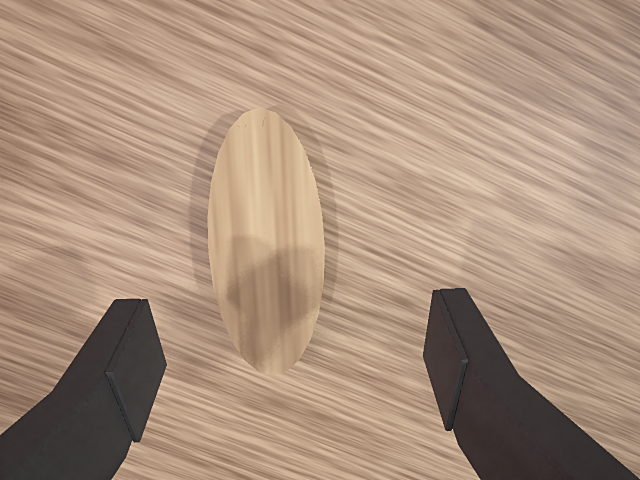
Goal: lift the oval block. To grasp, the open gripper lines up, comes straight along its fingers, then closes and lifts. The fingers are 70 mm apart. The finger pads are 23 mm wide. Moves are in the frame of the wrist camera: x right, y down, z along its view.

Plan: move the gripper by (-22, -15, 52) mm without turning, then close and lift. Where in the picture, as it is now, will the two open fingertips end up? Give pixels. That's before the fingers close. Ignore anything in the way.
(152, 264) and (336, 259)

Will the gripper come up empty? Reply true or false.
false
